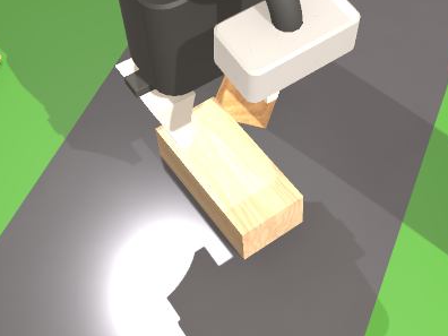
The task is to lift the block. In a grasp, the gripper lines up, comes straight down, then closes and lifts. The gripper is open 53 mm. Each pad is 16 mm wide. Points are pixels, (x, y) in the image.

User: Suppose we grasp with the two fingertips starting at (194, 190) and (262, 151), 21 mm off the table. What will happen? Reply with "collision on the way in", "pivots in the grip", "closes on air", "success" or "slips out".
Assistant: success
